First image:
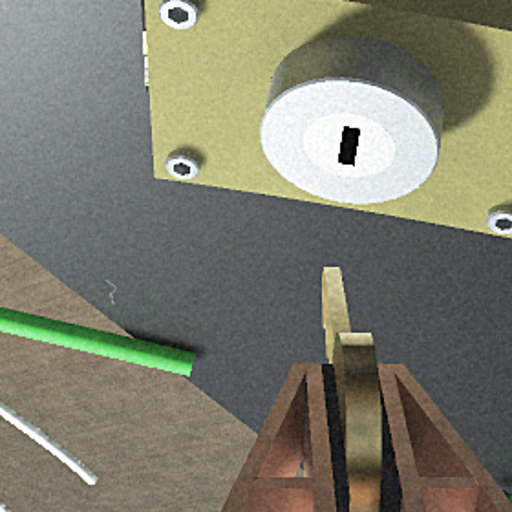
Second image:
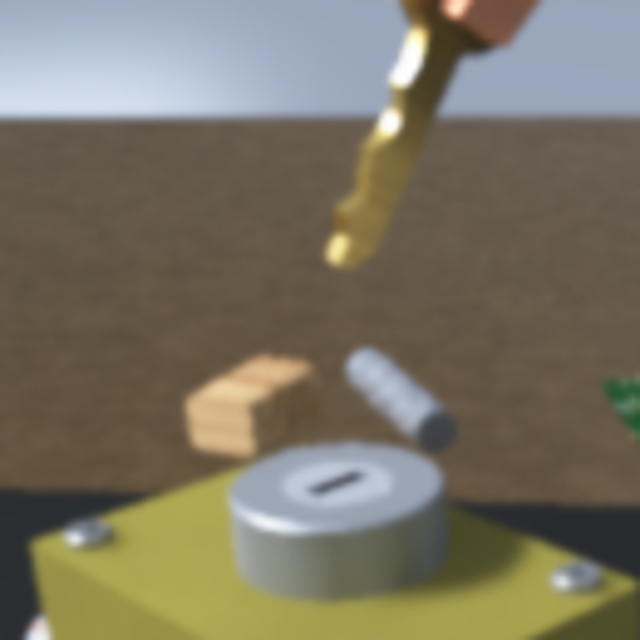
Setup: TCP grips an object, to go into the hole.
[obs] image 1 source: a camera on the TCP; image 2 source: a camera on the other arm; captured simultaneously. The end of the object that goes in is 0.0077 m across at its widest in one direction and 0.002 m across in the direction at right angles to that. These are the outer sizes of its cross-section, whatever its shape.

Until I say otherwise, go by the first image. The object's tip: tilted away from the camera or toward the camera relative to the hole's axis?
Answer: away
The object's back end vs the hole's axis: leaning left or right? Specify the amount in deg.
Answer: 7° right
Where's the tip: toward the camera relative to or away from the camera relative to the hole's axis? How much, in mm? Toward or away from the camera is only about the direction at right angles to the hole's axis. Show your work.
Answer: The first image: tip at [329, 285], hole at [348, 146]
The second image: tip at [338, 263], hole at [336, 483]
Let g be the gap along the axis, d the offset away from the first image's camera, and s the offset to the right in the first image
s ≈ 0.5 mm
In the first image it looks 18.3 mm out along the axis: 0.72 g + 0.69 d = 18.3
In the second image it looks 25.8 mm out along the axis: 0.92 g - 0.24 d - 0.31 s = 25.8
Solving: g = 27.6 mm, d = -2.3 mm
Answer: 2.3 mm toward
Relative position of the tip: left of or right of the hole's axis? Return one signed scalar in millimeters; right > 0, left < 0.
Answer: 0.5
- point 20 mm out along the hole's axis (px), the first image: [331, 250]
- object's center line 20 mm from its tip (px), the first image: [339, 358]
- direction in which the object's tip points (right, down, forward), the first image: [-0.01, -0.54, 0.84]
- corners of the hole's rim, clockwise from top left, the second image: [304, 490], [355, 471], [369, 476], [317, 496]
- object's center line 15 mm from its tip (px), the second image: [391, 145]
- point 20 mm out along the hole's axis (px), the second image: [324, 329]
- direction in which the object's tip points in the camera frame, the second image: [-0.43, 0.89, 0.18]
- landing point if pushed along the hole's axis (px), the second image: [354, 478]
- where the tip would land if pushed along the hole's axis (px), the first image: [354, 135]
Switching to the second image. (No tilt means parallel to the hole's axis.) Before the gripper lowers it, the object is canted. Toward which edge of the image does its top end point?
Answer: Right
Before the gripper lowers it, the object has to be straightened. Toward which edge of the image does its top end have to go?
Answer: Left
